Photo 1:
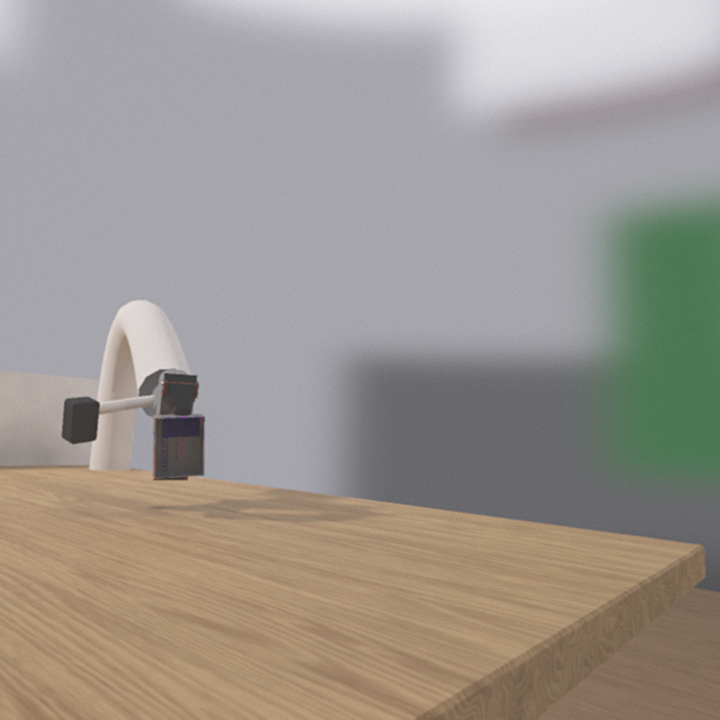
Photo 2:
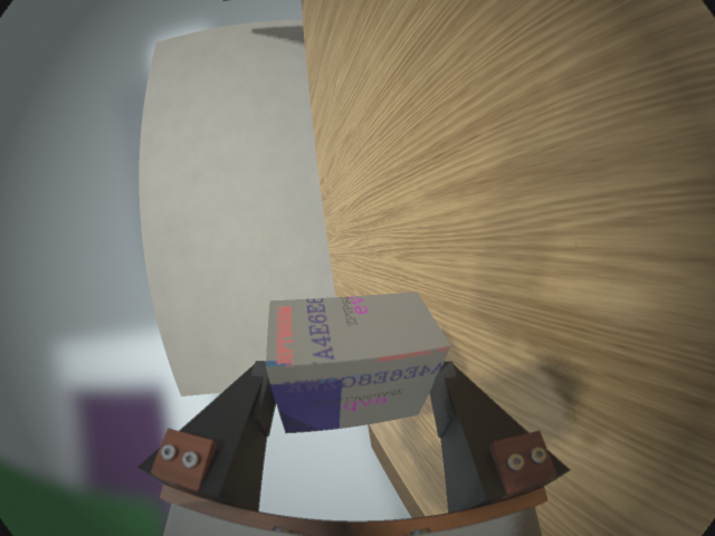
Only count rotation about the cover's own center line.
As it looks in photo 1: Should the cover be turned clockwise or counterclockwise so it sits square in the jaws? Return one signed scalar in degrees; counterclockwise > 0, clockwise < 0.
-4
